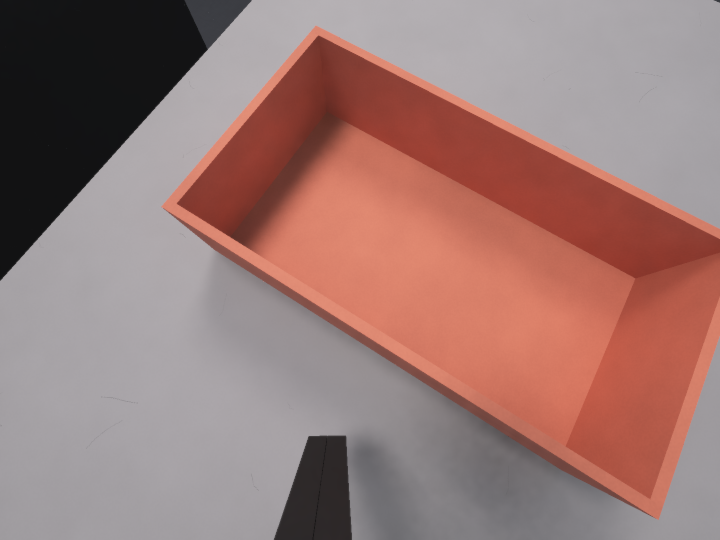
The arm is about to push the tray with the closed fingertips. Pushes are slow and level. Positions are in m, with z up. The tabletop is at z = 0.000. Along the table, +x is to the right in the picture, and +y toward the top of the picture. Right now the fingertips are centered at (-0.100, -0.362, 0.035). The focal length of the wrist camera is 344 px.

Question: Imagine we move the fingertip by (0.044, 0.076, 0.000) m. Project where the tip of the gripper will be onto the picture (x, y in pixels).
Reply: (438, 245)

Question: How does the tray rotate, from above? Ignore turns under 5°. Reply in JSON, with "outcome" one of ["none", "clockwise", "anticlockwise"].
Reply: {"outcome": "none"}
